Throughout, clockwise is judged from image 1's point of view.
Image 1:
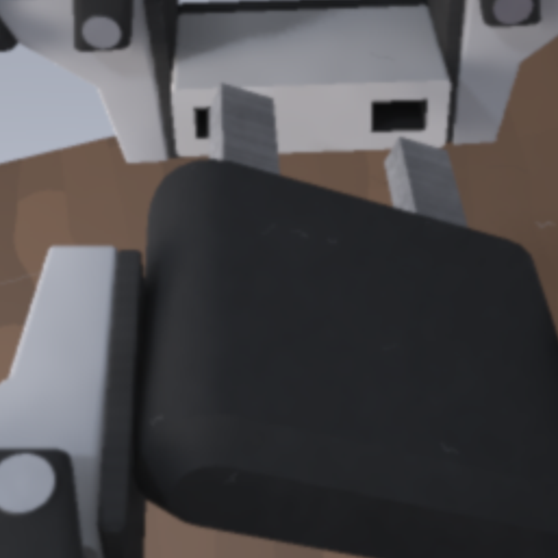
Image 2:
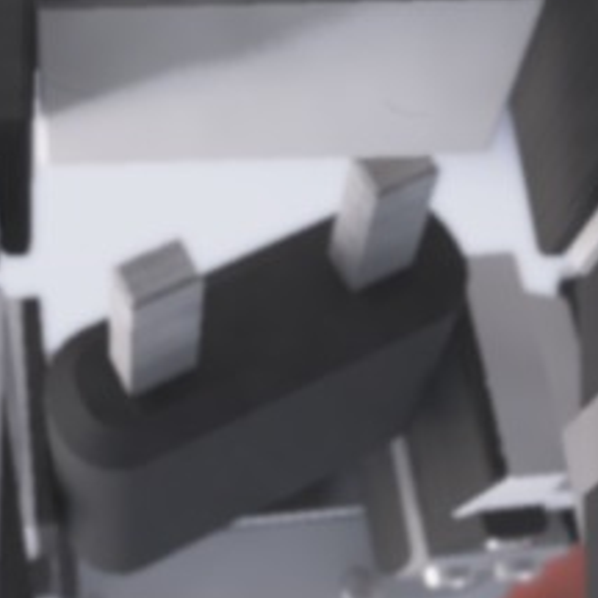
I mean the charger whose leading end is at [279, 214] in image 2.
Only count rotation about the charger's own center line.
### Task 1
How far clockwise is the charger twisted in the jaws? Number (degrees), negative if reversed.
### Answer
19
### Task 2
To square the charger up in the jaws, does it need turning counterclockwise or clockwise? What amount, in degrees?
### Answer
19° counterclockwise
